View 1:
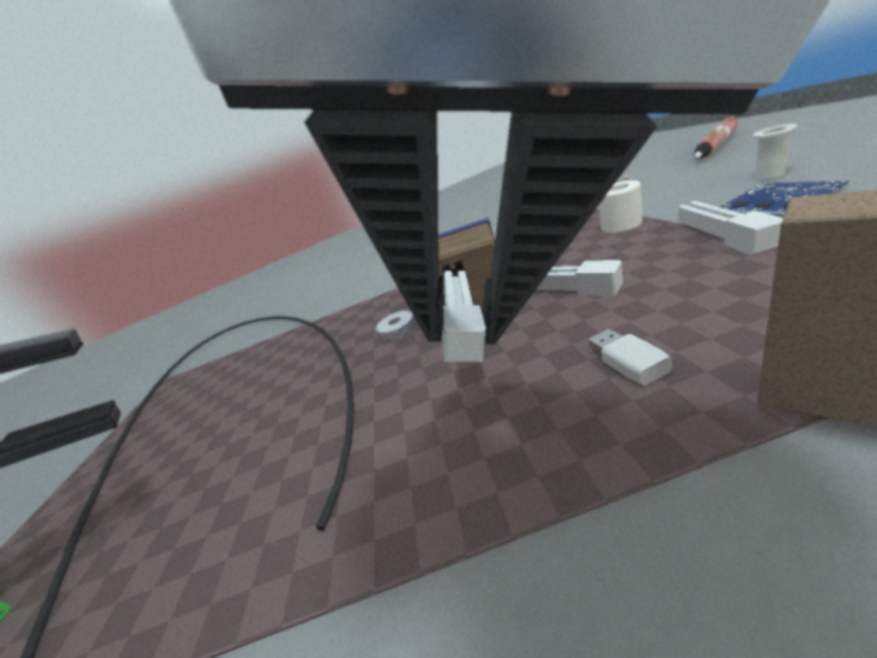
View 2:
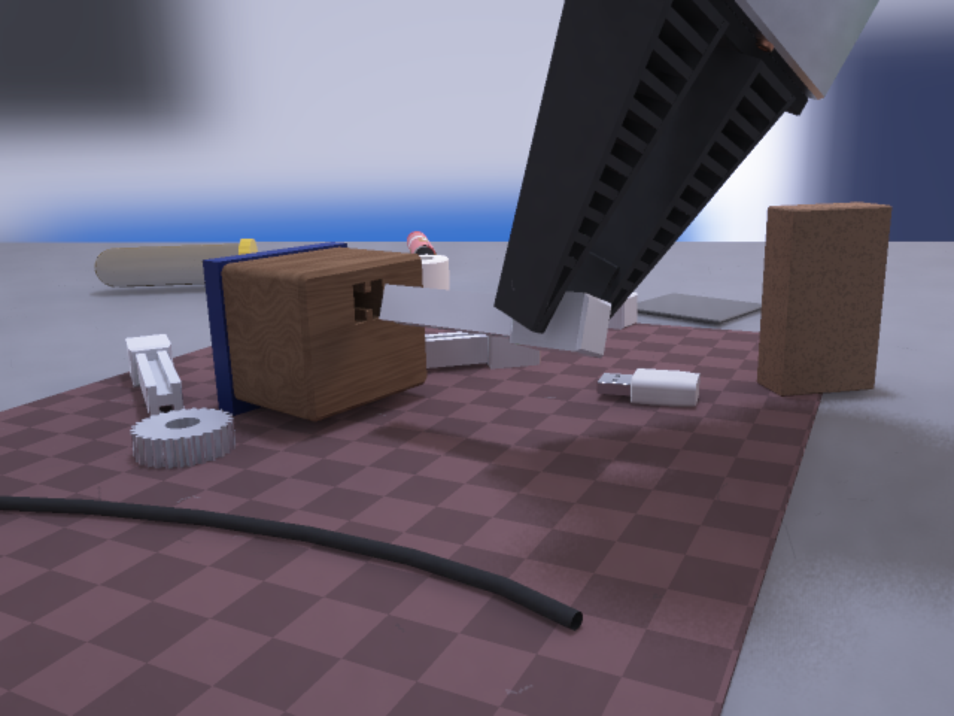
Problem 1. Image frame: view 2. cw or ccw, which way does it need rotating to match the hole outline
ccw
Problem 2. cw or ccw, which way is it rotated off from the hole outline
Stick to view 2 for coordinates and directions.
cw
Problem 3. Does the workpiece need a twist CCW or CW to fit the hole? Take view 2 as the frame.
It needs a 20° twist CCW.
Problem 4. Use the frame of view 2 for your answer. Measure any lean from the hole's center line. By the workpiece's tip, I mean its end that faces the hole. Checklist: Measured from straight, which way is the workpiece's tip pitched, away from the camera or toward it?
The tip is pitched 3° toward the camera.
